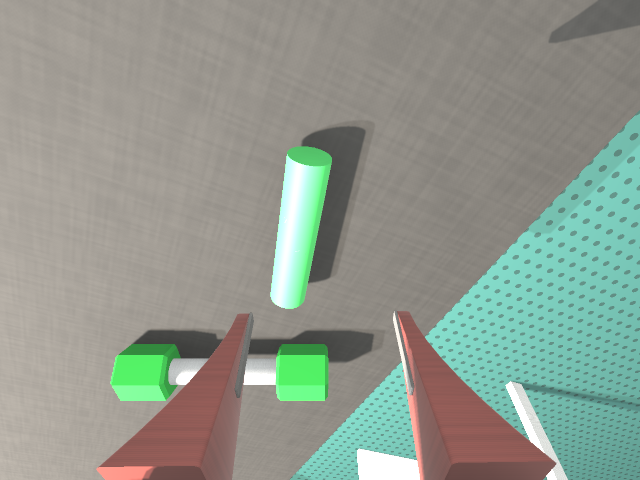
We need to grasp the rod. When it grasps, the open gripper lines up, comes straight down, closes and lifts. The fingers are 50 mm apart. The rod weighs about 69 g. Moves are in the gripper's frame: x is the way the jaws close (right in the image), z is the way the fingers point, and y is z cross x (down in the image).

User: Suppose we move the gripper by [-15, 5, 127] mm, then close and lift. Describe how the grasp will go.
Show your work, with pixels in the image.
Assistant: Open fingertips: [259, 170] and [336, 169]
Their height above the table: 11 mm
Way in: clear.
The fingers overlap it by 18 mm from their tips.
Width at the pads: 28 mm
Once gripped, the pads press on it about 5° from head-on.
Weight: about 69 g
Center of mass: [297, 235], 50 mm horizontally from the middle of where it's gripped
The pads can hold that.
Answer: It's held firmly, and lifts cleanly.
